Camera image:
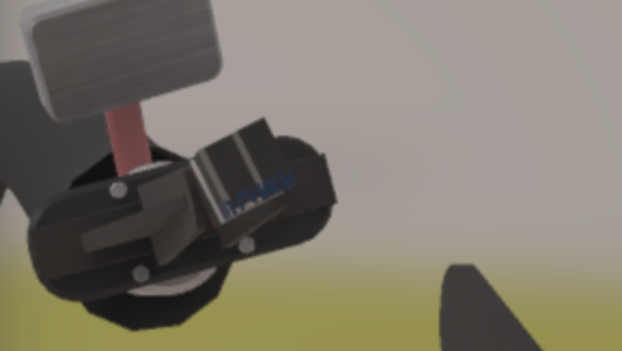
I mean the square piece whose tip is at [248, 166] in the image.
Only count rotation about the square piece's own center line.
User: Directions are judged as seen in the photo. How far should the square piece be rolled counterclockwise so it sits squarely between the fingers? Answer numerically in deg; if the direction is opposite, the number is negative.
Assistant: -12
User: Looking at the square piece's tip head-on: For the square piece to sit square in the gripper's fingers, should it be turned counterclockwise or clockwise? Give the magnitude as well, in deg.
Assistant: clockwise, 12°
